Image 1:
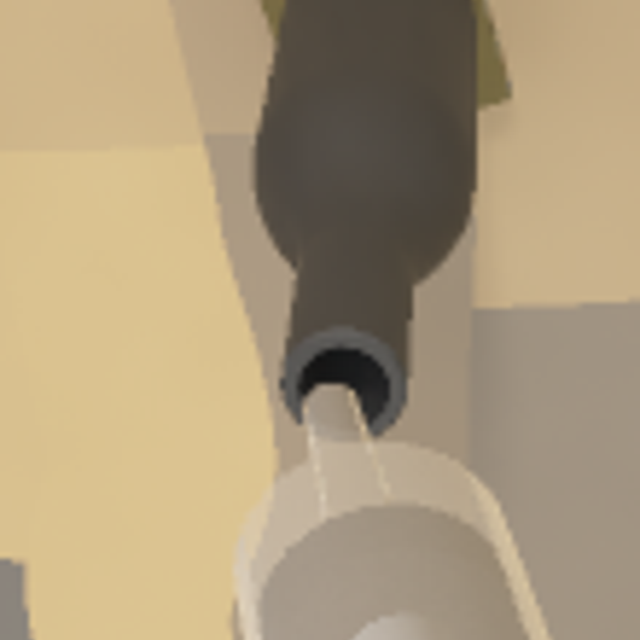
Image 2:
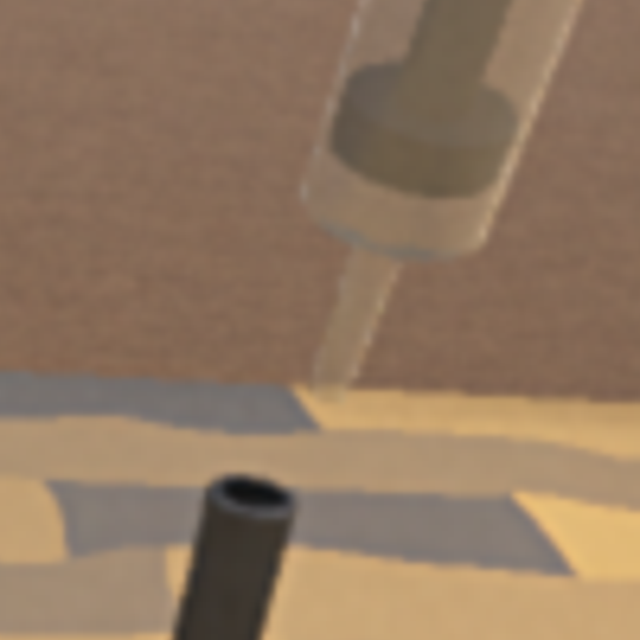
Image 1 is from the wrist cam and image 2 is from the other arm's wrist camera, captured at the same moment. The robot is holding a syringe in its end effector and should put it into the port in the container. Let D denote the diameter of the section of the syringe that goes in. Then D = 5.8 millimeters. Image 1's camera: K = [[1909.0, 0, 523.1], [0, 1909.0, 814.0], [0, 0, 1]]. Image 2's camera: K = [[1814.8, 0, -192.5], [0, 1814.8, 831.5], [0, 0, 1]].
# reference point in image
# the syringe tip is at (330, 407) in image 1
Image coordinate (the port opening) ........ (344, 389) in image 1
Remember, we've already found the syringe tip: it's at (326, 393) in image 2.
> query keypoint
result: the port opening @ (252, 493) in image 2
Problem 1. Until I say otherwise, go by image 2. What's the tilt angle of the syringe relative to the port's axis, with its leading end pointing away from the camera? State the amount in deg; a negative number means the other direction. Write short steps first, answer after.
If it were straight, the syringe would be seen about 68° from end-on
It's seen about 59° from end-on
Its back end leans 68 - 59 = 9° towards the camera, so its leading end points away from the camera
Answer: 9

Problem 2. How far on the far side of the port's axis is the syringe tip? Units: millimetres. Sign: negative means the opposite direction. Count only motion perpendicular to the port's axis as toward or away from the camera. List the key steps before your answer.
Image 2: leading end at (326, 393), port at (252, 493)
Image 1: leading end at (330, 407), port at (344, 389)
Let g be the gap along the axis, d the offset away from image 2's camera, and s the offset to the right in image 2
s ≈ 5.7 mm
In image 2 it looks 13.8 mm out along the axis: 0.91 g + 0.42 d - 0.01 s = 13.8
In image 1 it looks -1.0 mm across the axis (right is positive): -0.98 d + 0.2 s = -1.0
Solving: g = 14.2 mm, d = 2.2 mm
Answer: 2.2

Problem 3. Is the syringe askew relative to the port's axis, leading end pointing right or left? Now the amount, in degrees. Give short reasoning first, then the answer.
Leading end at (326, 393)
30 mm back along its center line: (408, 168)
If it were straight, that would be at (392, 147)
The difference has a component of 19.7 px right
At about 9.07 px/mm, that's 19.7 / 9.07 = 2.2 mm
Its back end leans asin(2.2 / 30) = 4° that way, so its leading end points left
Answer: left, 4°
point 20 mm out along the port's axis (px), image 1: (332, 504)
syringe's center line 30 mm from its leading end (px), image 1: (383, 603)
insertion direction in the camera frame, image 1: [-0.02, -0.66, 0.75]
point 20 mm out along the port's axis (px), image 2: (290, 346)
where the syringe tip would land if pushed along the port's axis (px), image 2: (299, 495)
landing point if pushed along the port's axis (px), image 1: (338, 329)

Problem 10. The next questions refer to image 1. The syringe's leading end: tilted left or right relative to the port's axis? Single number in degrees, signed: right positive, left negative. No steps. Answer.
-11
